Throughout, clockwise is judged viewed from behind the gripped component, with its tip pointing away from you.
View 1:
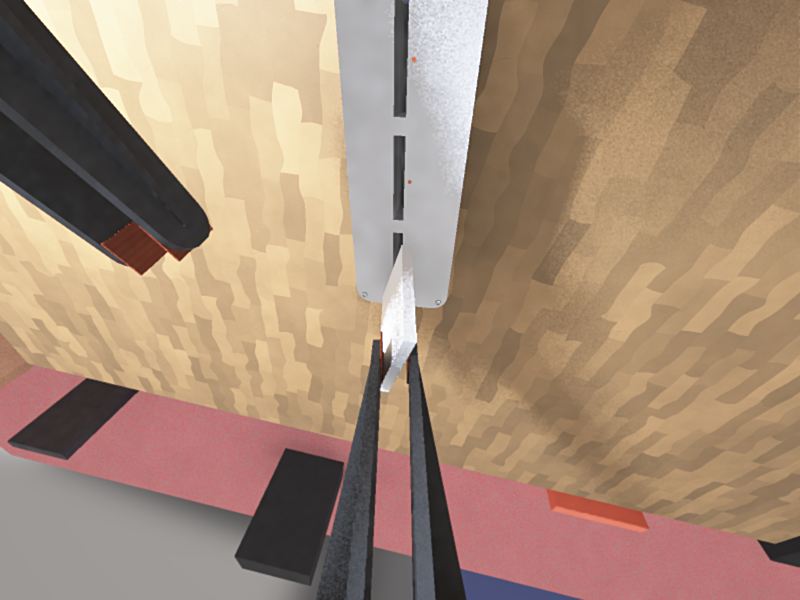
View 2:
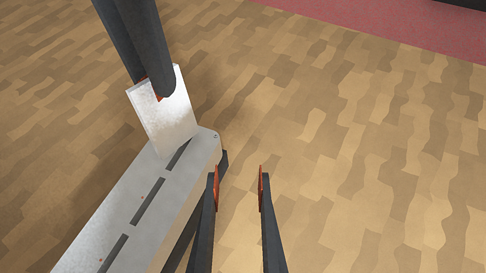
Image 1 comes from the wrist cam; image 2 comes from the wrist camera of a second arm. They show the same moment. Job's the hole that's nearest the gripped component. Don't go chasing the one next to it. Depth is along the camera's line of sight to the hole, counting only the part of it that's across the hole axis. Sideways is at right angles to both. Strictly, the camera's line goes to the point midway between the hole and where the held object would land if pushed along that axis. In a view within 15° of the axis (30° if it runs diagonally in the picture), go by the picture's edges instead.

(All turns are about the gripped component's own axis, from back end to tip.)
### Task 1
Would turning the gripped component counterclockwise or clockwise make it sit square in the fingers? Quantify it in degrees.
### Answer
counterclockwise, 17 deg
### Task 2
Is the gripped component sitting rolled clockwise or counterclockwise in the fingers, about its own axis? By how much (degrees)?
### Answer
clockwise, 17 deg
